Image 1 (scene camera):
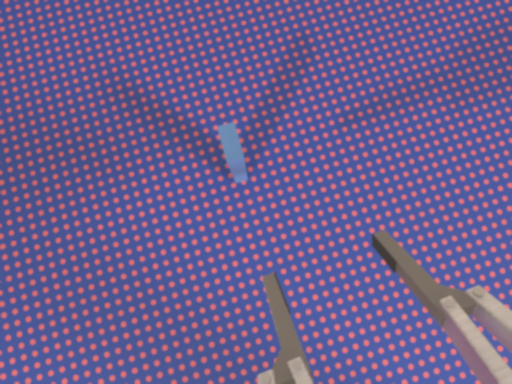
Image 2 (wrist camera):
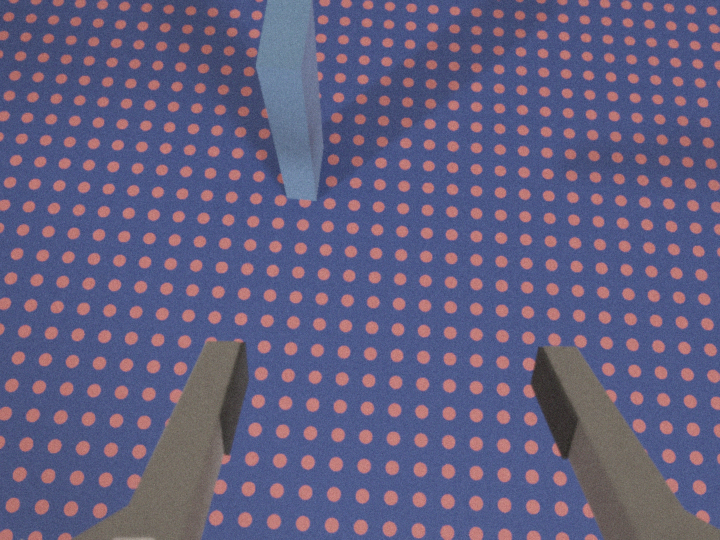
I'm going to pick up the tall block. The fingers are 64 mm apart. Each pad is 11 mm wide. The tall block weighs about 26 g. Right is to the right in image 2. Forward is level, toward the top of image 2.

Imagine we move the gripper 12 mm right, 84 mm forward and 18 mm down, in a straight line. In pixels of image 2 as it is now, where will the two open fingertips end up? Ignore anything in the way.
(314, 86) and (528, 92)

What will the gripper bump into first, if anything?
The tall block
